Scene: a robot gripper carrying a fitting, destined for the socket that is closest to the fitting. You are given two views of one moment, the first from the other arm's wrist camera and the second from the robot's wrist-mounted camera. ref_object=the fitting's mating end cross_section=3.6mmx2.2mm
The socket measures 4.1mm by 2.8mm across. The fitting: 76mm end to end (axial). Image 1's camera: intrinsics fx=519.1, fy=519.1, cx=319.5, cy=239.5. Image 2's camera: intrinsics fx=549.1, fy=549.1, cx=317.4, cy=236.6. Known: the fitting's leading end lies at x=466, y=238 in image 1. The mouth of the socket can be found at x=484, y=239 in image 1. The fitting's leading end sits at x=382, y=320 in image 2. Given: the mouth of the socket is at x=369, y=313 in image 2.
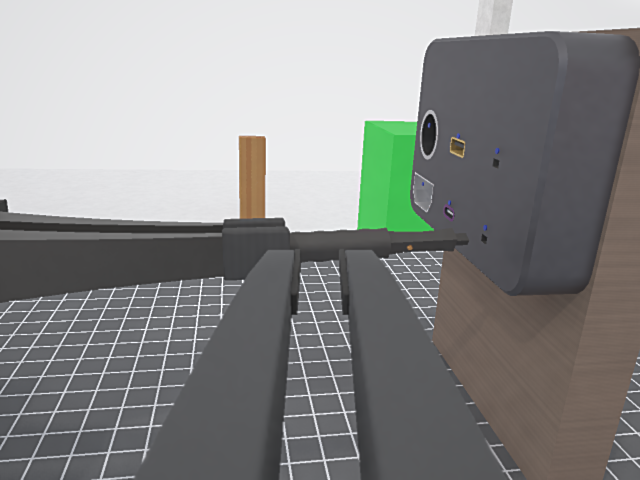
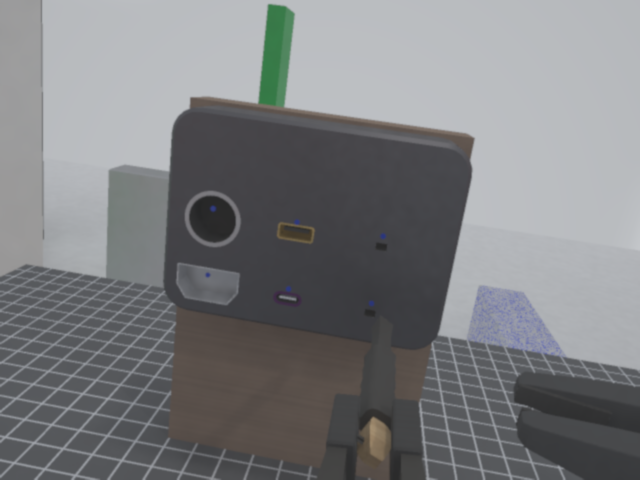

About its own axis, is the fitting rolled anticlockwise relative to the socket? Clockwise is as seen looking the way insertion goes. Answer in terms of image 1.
No
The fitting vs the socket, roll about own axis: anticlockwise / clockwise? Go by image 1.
Clockwise
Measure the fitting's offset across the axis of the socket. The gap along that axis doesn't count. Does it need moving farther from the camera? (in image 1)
Yes.
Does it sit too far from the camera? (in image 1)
No.
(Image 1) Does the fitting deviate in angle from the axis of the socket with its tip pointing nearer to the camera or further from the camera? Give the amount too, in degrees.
1 degree nearer
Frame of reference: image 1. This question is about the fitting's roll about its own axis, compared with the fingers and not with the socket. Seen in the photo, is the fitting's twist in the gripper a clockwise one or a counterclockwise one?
It's a clockwise twist.
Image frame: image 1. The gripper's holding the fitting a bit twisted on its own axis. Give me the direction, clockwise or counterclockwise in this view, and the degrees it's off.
Clockwise, 31°
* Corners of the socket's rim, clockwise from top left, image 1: x=482, y=233, x=487, y=237, x=486, y=244, x=480, y=240
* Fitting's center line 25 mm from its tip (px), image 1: x=395, y=242
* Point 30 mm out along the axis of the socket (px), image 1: x=402, y=240
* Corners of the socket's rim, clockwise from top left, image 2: x=365, y=309, x=375, y=310, x=374, y=317, x=364, y=315
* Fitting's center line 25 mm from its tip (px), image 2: x=380, y=354
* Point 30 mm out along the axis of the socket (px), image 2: x=366, y=348
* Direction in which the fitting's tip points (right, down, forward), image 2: [0.14, -0.30, 0.94]
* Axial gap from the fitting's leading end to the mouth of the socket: 9 mm
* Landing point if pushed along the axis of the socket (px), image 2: x=383, y=310
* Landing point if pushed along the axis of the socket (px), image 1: x=491, y=238
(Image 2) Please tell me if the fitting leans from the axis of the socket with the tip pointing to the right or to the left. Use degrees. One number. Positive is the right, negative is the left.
+1
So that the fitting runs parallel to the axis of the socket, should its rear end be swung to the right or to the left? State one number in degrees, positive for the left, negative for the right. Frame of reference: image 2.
-1
